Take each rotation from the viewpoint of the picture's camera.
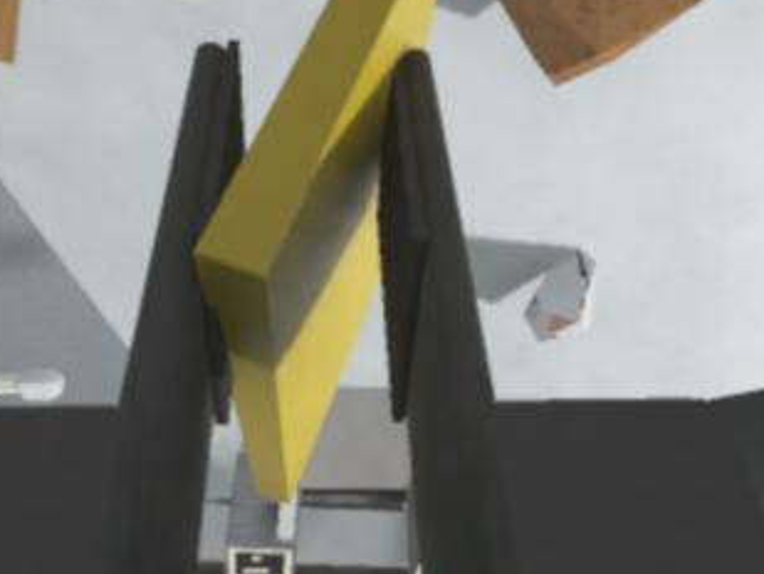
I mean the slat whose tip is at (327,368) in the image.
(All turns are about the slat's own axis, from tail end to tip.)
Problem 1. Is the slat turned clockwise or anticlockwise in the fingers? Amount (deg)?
21 deg clockwise
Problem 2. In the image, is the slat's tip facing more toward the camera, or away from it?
Away
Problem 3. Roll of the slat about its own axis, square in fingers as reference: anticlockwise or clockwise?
Clockwise
